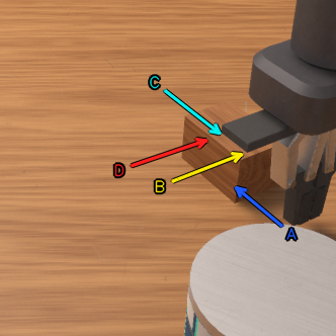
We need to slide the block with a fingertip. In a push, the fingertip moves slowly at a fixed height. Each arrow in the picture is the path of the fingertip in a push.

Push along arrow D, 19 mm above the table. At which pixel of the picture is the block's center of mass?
[232, 150]

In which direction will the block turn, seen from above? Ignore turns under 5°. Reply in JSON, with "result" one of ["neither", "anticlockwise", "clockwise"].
{"result": "clockwise"}
